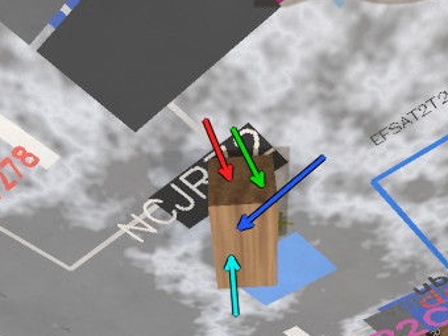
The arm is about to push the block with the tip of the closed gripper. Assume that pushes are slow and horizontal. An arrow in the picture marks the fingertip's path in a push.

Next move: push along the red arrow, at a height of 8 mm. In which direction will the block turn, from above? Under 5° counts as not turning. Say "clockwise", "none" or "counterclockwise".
none
